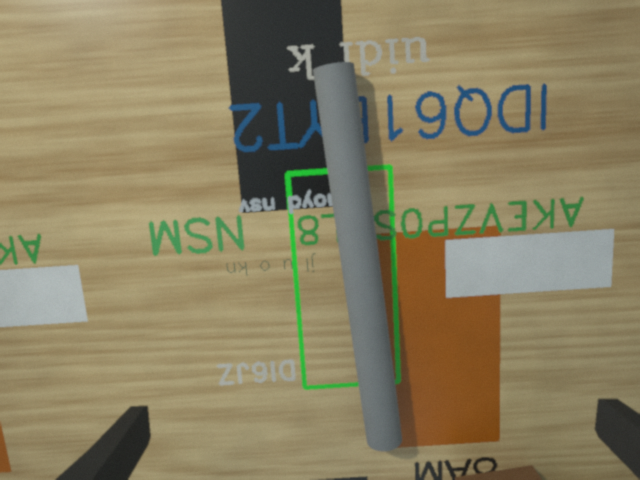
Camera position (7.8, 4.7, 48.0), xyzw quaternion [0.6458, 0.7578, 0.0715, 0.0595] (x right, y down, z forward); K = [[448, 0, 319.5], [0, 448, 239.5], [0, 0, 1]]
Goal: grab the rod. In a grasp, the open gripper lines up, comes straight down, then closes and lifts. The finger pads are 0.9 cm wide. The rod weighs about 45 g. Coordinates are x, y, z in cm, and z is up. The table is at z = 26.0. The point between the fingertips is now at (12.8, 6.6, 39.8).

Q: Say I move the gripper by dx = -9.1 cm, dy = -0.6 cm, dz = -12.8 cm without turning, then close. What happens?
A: It's held firmly, and lifts cleanly.

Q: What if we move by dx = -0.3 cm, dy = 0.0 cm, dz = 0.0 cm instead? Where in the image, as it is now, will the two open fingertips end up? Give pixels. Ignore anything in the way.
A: (150, 409) and (599, 402)
